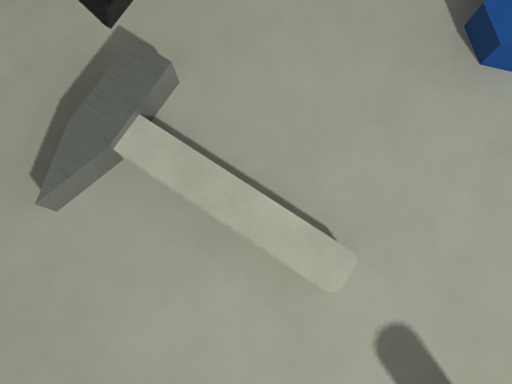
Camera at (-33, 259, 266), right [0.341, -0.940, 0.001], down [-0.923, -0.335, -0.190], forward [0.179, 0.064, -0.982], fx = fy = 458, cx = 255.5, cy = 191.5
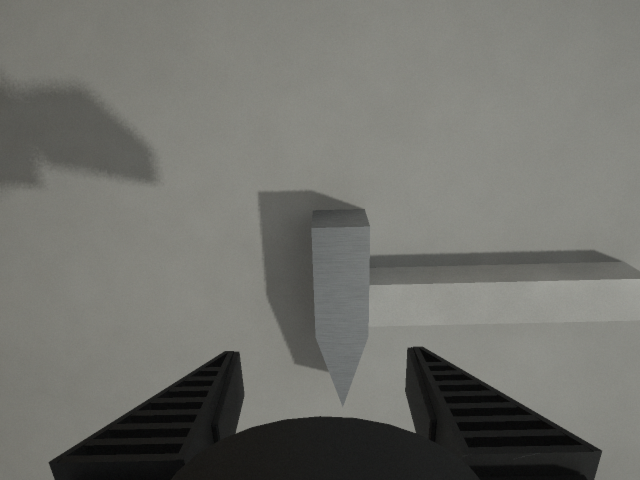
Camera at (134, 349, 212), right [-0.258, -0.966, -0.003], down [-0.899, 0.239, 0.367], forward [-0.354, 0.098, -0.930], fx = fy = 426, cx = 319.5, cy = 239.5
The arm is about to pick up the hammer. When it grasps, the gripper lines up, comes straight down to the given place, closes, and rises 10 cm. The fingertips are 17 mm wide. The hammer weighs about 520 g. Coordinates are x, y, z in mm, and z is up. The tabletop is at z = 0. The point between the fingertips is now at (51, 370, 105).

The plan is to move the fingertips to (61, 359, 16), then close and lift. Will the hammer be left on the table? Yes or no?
No

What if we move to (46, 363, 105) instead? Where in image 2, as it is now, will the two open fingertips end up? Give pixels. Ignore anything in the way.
(270, 382) and (432, 379)
